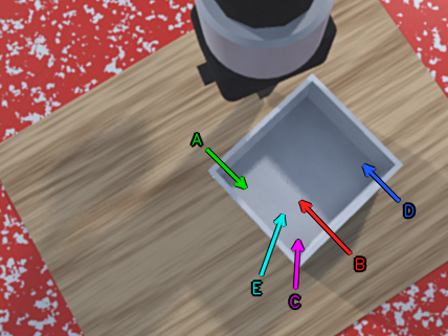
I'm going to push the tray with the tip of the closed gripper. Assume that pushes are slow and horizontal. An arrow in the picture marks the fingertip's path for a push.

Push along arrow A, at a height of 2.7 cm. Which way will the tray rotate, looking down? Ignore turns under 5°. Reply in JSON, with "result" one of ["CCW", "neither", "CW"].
{"result": "CCW"}
